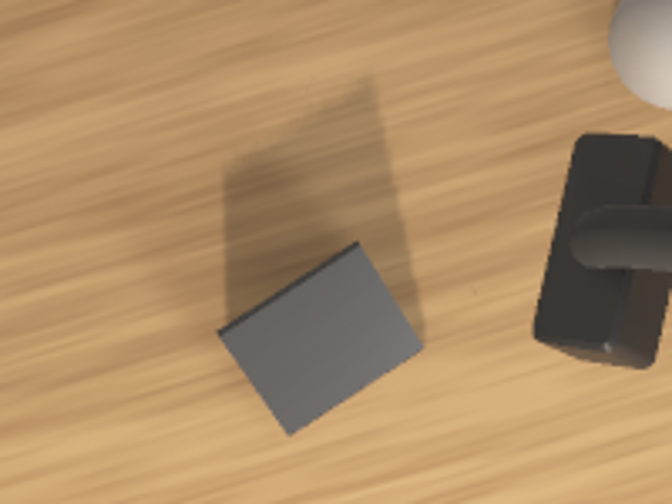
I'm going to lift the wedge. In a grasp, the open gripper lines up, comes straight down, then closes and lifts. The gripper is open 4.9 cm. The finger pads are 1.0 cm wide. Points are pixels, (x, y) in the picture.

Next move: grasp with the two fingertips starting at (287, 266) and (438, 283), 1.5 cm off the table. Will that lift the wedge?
No
